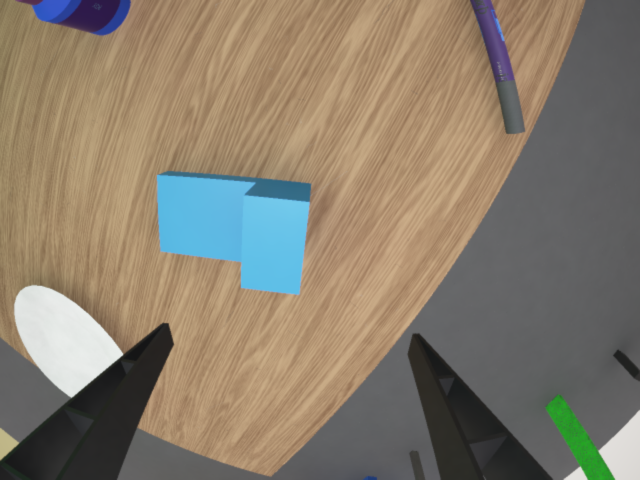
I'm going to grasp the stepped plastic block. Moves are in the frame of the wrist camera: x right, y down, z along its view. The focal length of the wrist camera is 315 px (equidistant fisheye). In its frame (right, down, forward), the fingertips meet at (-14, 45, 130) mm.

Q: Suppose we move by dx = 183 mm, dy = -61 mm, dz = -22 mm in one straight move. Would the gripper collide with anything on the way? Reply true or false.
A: false
